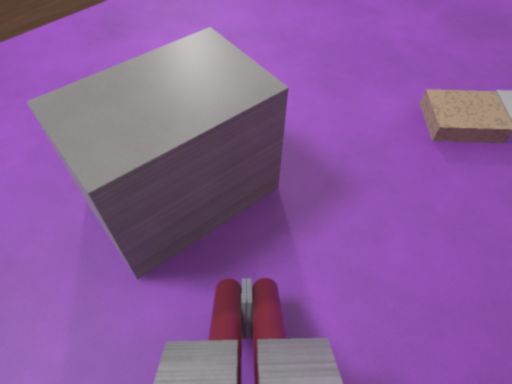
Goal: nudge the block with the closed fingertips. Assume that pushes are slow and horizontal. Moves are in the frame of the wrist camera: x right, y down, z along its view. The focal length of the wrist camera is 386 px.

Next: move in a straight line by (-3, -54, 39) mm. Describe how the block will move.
It slides, and turns counterclockwise by about 25° (seen from above).

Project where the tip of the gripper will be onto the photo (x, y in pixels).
(243, 174)

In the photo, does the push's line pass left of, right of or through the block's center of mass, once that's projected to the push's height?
Right of it

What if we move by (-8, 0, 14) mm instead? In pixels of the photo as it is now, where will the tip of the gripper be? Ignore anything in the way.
(230, 287)

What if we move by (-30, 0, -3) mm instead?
(176, 297)

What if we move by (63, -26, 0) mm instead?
(395, 235)
